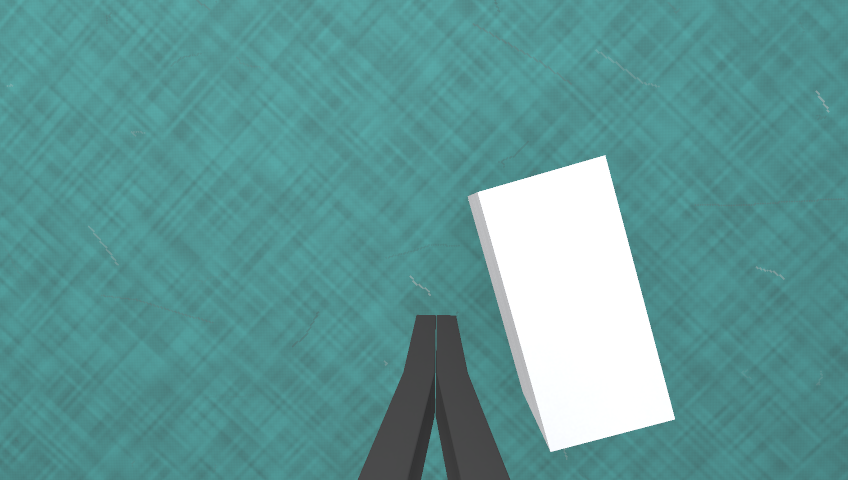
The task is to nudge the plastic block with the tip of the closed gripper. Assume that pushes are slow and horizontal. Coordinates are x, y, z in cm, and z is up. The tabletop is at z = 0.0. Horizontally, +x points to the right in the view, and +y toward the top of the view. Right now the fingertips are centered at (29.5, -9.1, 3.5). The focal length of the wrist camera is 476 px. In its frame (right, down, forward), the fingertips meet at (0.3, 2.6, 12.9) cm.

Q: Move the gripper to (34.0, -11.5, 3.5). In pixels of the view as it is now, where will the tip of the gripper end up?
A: (602, 422)

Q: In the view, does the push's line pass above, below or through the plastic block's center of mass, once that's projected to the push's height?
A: Below it

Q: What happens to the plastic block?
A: It slides, and turns counterclockwise by about 25° (seen from above).

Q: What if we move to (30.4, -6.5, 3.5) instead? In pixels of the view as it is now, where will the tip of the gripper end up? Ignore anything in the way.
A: (468, 239)

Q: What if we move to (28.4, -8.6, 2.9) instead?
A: (397, 310)

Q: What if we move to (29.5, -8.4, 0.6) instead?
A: (436, 291)

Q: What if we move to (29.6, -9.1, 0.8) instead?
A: (440, 313)

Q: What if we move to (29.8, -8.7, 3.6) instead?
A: (445, 321)
